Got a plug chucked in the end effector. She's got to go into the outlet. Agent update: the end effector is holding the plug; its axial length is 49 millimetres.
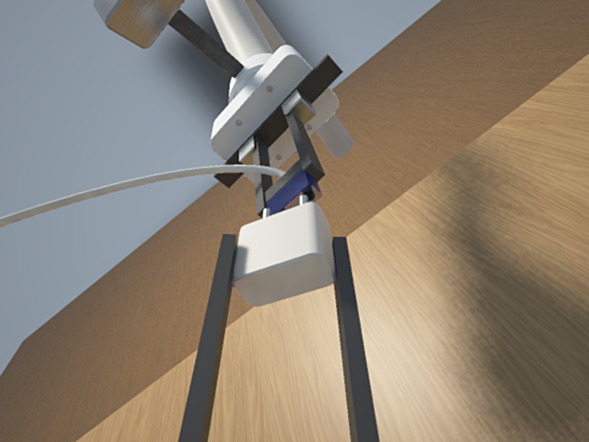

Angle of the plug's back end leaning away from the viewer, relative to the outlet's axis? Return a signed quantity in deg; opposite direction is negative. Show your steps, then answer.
Tip at [285, 204]
30 mm back along its center line: [284, 248]
If it were straight, that would be at [292, 241]
The difference has a component of 5.8 px away from the viewer
At about 1.94 px/mm, that's 5.8 / 1.94 = 3.0 mm
Its back end leans asin(3.0 / 30) = 6° that way, so its tip points toward the viewer
=> 6
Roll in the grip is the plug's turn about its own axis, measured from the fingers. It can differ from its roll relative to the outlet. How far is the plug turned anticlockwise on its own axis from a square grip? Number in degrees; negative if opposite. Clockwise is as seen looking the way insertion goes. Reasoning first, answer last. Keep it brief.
Across its tip, its midline runs from [263, 212] to [307, 196]
Square in the fingers, that would run from [261, 204] to [309, 205]
So it's rolled about 26° anticlockwise
=> 26
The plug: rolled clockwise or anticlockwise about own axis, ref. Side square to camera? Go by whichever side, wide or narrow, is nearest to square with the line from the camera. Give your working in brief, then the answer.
Across its tip, its midline runs from [263, 212] to [307, 196]
Square to the camera, that would run from [261, 204] to [309, 205]
So it's rolled about 26° anticlockwise
=> Anticlockwise
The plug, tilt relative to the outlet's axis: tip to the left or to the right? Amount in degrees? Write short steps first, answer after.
Tip at [285, 204]
30 mm back along its center line: [284, 248]
If it were straight, that would be at [292, 241]
The difference has a component of 9.8 px to the left
At about 2.42 px/mm, that's 9.8 / 2.42 = 4.0 mm
Its back end leans asin(4.0 / 30) = 8° that way, so its tip points to the right
=> Right, 8 deg
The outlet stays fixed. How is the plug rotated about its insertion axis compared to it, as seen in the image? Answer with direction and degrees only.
clockwise 20 degrees
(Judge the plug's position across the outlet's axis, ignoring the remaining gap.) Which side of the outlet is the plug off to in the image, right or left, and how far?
Left, 4.1 mm
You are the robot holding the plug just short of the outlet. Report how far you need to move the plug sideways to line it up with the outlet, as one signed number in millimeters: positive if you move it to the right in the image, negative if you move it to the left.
+4.1 mm
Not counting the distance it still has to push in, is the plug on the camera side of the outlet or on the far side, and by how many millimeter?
On the camera side, 4.5 mm.
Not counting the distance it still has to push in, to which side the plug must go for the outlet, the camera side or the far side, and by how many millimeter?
To the far side, 4.5 mm.
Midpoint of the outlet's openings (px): [294, 208]
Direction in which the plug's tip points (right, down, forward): [0.00, -0.64, 0.77]
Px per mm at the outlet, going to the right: 2.0
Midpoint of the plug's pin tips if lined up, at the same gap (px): [295, 210]
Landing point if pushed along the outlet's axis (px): [285, 202]
